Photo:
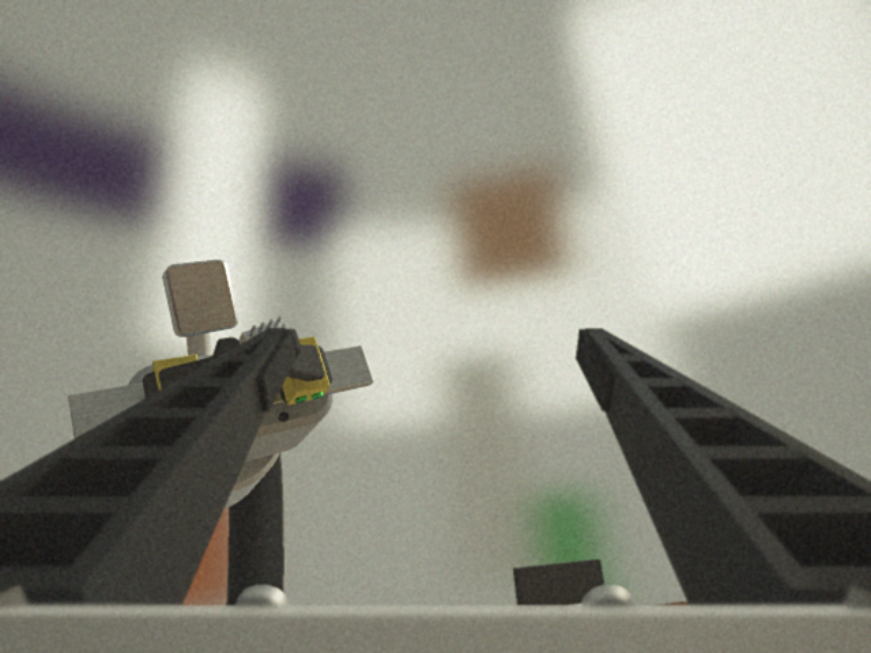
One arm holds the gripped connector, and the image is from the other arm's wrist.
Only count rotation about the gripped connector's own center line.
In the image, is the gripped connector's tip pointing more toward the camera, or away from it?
toward

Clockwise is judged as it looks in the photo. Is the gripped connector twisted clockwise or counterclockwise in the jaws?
counterclockwise
